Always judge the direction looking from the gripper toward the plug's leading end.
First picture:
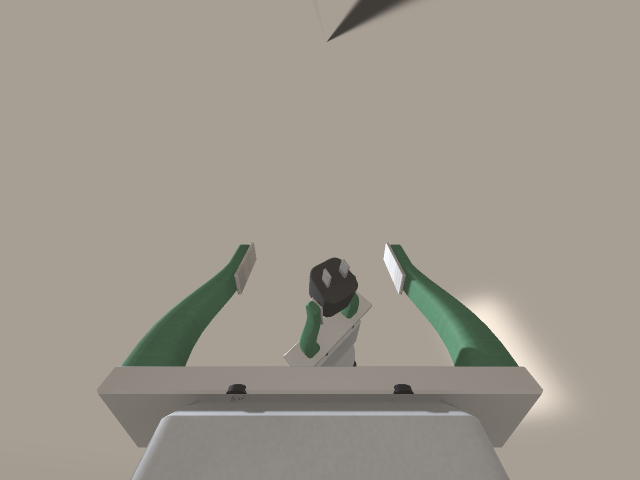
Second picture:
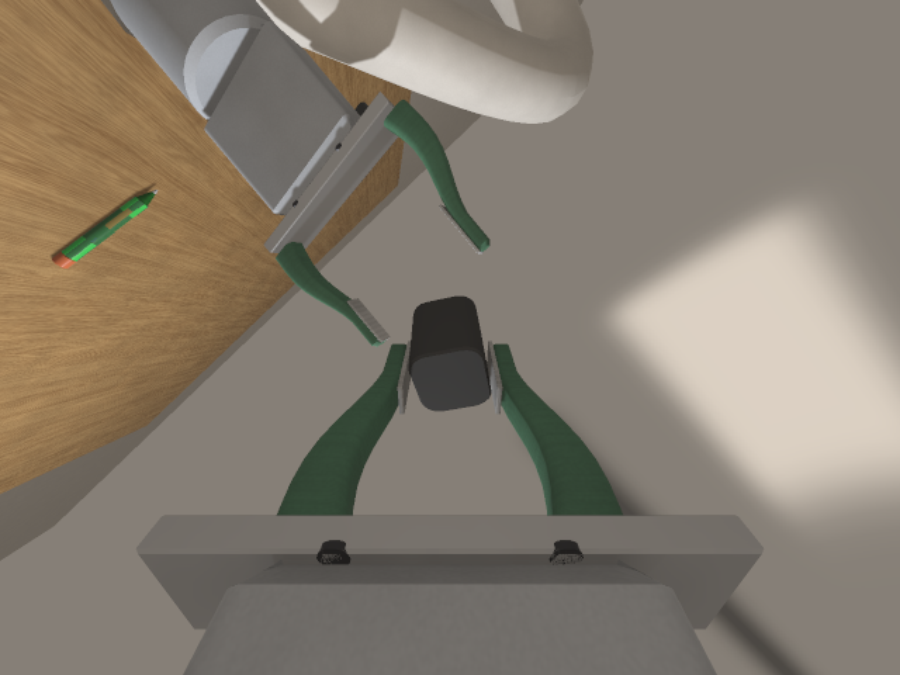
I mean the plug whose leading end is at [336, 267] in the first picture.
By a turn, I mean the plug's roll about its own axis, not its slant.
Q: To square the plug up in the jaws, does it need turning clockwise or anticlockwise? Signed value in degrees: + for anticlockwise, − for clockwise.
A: -12.0
